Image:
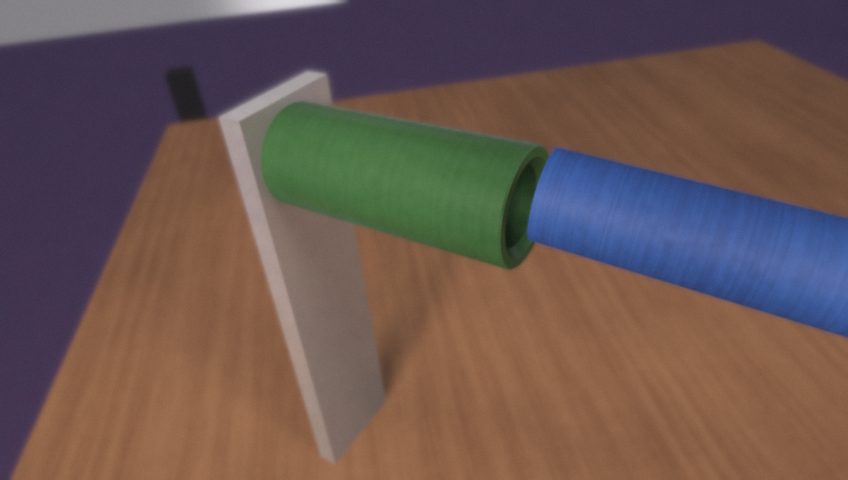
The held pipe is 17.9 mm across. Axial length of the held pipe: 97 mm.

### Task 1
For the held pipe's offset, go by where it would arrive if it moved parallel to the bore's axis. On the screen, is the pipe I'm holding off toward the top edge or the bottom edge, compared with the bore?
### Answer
top
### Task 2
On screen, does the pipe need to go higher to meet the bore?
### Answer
No
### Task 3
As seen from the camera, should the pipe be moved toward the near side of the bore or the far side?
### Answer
far
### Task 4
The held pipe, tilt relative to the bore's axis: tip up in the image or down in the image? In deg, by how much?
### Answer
Up, 3°
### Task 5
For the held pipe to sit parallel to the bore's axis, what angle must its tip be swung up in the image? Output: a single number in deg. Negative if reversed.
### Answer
-3
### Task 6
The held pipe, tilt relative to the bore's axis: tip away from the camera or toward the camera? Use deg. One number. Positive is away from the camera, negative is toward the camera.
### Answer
-7
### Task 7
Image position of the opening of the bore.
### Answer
(527, 208)
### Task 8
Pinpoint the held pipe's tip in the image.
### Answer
(544, 194)
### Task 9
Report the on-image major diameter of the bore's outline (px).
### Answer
87 px
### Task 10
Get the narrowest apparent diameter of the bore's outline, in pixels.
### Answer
29 px
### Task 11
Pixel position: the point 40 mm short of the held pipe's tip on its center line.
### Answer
(783, 260)
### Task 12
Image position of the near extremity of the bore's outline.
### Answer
(512, 205)
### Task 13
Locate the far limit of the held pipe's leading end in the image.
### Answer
(552, 196)
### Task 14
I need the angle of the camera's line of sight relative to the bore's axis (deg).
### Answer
71°
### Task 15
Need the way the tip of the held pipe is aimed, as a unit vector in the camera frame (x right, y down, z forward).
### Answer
[-0.89, -0.29, 0.35]
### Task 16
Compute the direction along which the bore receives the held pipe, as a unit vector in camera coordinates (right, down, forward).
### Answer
[-0.85, -0.25, 0.47]
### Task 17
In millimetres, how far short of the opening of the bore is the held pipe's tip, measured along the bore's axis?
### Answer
6.5 mm
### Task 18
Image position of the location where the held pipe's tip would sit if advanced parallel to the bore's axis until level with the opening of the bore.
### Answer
(512, 187)
